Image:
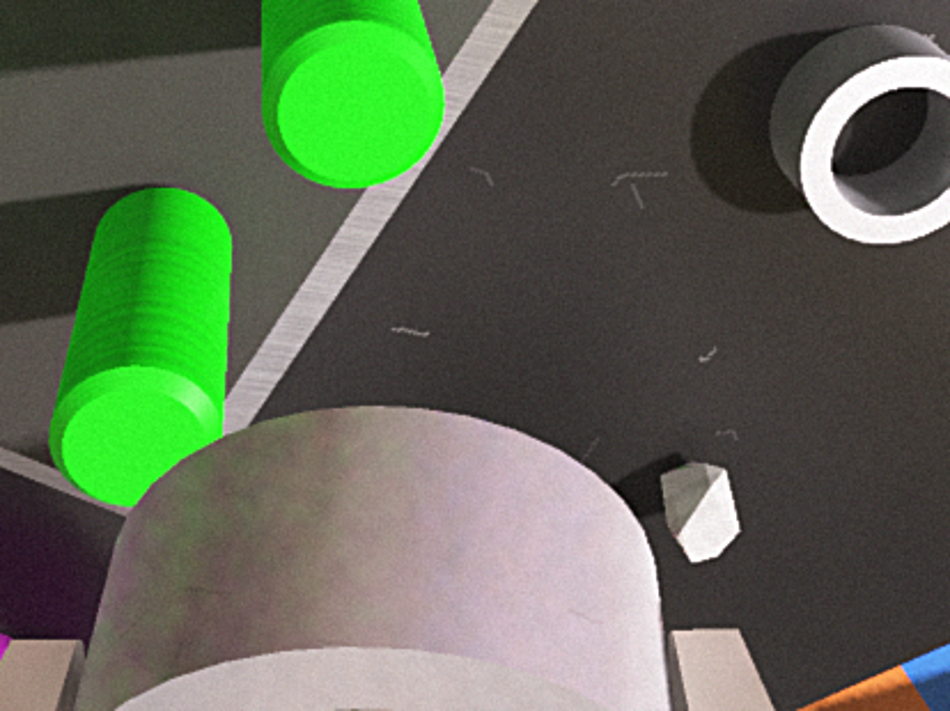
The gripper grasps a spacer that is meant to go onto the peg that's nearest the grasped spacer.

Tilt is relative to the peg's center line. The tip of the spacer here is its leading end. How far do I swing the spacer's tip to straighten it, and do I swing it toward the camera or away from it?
10°, away from the camera
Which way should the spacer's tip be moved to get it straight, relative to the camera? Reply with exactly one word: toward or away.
away
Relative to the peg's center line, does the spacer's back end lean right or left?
Left
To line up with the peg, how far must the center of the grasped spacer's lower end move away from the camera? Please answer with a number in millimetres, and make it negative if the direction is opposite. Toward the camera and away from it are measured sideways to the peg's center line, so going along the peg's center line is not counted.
-4.7
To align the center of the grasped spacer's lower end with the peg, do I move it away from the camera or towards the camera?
Towards
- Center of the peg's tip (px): (354, 113)
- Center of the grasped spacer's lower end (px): (384, 591)
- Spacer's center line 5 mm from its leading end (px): (381, 656)
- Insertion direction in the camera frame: [-0.13, -0.35, 0.93]
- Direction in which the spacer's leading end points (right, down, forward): [0.01, -0.53, 0.85]
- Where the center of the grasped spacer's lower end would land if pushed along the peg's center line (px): (336, 151)
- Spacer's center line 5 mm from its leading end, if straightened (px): (390, 646)
